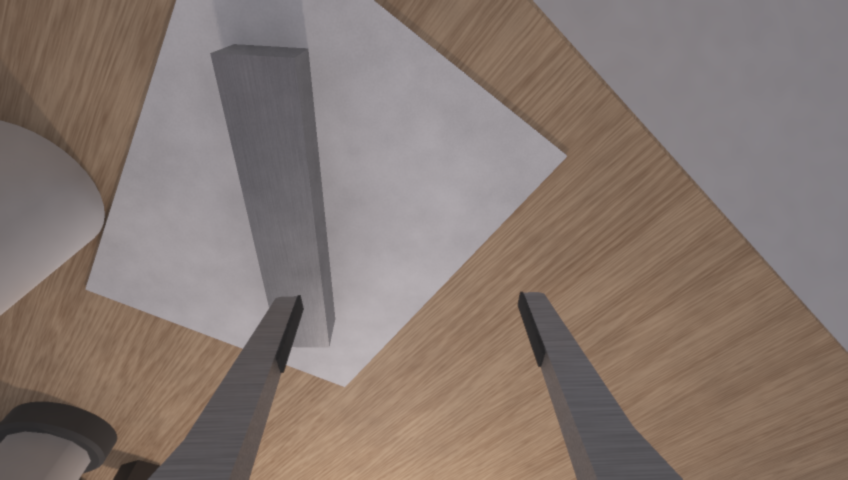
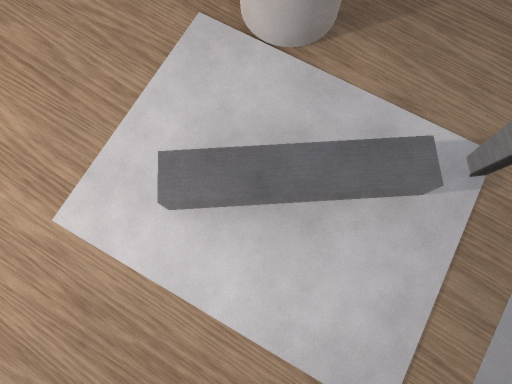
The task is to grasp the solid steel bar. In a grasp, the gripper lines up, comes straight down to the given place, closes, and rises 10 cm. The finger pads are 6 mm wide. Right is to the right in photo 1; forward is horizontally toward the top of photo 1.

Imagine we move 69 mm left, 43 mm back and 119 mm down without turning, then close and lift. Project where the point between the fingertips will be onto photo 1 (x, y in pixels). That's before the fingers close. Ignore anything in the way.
[297, 219]

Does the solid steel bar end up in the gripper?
Yes.

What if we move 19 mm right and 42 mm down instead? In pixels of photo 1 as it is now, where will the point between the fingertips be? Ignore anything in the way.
[458, 223]

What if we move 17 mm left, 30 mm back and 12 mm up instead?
[358, 397]
